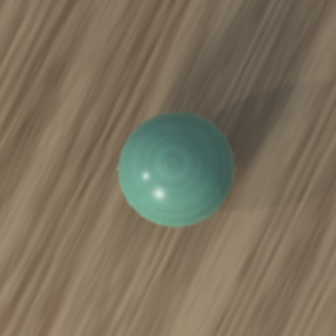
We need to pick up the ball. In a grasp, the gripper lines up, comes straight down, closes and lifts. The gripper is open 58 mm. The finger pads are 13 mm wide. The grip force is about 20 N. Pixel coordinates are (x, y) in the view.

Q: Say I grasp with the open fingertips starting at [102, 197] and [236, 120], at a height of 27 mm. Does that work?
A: Yes.
